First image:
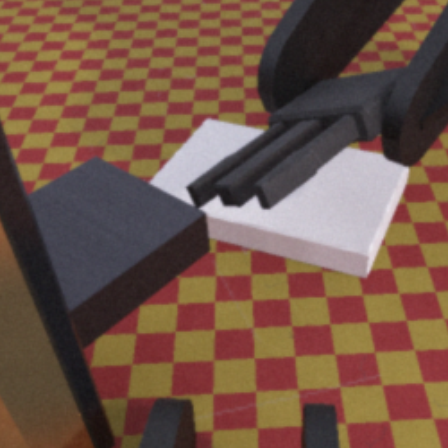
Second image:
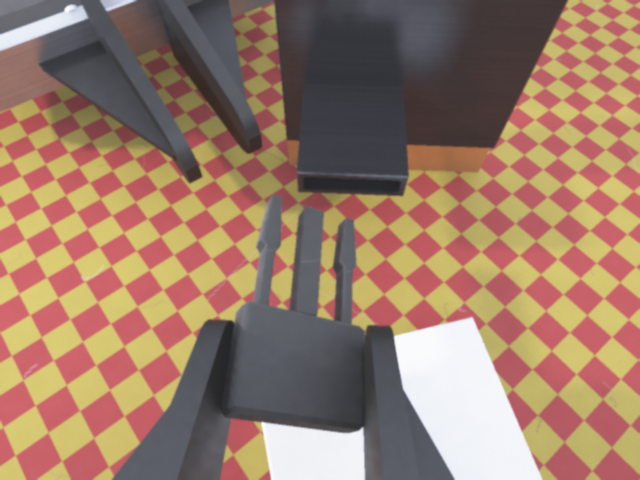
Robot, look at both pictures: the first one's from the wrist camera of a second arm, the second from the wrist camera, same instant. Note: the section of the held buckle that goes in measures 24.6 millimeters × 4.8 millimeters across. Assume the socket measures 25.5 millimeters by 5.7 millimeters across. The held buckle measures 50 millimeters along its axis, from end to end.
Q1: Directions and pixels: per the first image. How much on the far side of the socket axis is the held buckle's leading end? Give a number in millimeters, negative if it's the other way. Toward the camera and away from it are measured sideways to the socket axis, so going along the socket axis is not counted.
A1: -7.2
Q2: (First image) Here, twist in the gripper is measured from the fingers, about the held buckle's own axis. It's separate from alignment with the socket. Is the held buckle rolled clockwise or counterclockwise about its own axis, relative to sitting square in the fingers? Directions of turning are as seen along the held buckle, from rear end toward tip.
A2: clockwise
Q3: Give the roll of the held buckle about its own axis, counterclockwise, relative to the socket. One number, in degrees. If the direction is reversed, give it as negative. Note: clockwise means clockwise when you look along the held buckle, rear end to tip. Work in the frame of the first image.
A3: -24.7
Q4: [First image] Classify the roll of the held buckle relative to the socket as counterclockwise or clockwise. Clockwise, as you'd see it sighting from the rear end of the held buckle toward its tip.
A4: clockwise
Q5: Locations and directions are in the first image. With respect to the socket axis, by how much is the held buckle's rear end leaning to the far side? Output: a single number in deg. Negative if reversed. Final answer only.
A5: -1.7
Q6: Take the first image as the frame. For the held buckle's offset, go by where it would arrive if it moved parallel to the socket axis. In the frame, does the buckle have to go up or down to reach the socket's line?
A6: It has to go up in the frame.
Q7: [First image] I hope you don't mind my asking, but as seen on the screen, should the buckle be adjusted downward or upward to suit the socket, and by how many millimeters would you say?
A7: Upward, 7.0 mm
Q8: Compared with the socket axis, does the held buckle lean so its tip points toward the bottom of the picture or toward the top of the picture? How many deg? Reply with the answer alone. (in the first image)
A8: down, 0.8 degrees
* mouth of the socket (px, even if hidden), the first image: (153, 201)
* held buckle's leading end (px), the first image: (225, 197)
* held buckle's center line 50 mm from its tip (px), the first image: (370, 88)
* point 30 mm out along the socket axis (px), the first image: (255, 133)
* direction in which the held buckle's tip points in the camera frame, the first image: [-0.62, 0.58, -0.53]
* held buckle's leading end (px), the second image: (311, 212)
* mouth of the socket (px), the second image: (351, 185)
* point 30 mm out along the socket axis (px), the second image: (350, 291)
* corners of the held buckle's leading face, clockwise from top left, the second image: (273, 194), (354, 220), (345, 229), (266, 204)
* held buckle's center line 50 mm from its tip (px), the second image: (294, 423)
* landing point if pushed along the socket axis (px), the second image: (313, 183)
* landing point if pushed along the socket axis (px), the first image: (192, 221)
